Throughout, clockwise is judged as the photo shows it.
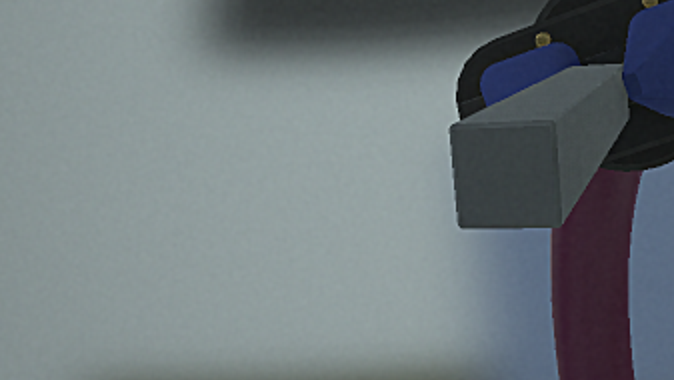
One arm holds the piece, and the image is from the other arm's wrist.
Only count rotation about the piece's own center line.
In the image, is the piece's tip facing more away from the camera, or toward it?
toward
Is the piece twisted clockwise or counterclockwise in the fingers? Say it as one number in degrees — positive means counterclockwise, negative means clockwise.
-15.9
